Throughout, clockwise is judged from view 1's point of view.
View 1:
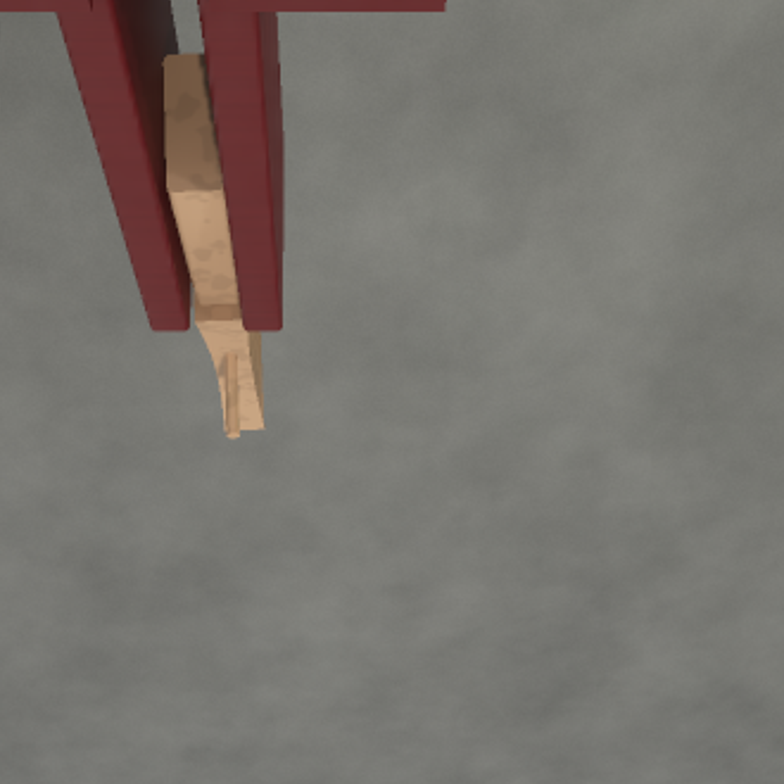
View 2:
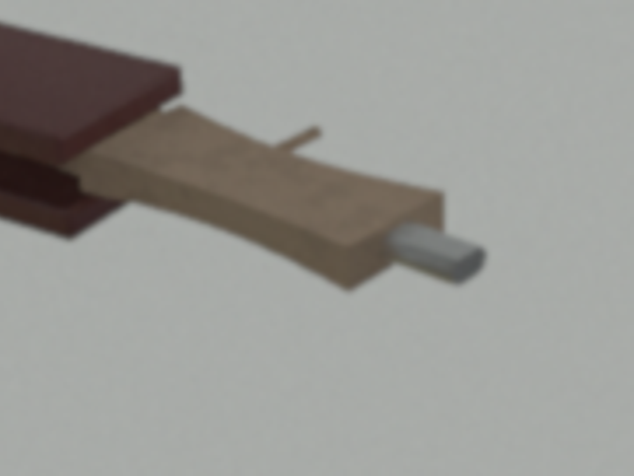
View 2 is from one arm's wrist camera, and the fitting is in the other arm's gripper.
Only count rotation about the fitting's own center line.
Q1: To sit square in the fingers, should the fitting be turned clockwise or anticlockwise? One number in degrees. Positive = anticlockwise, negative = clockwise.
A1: -2.7
